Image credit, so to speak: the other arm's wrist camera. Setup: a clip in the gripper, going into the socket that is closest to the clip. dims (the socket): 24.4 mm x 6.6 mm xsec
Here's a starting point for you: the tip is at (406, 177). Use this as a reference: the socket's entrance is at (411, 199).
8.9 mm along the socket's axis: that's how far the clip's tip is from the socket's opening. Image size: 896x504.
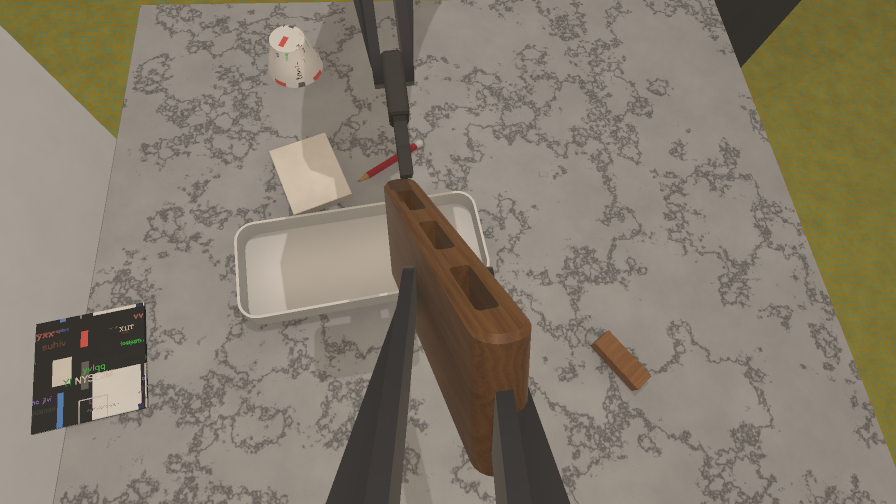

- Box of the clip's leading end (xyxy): [400, 174, 413, 179]
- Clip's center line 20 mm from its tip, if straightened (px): (403, 126)

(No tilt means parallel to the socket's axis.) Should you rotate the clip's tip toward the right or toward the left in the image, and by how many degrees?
Toward the left, 3°

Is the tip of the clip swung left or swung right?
It's swung right.

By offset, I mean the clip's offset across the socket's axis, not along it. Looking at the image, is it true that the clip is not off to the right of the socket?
Yes

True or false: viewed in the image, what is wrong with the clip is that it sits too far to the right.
False

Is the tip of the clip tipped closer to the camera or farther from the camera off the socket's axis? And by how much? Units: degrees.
21° closer

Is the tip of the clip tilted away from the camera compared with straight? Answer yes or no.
no

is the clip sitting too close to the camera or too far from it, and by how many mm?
too far from the camera, 2.1 mm

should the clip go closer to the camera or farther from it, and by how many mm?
closer to the camera, 2.1 mm

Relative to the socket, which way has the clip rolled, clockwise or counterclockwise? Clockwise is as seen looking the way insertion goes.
Clockwise

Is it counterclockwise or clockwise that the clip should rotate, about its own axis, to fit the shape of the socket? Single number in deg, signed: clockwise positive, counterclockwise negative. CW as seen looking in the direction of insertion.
-9
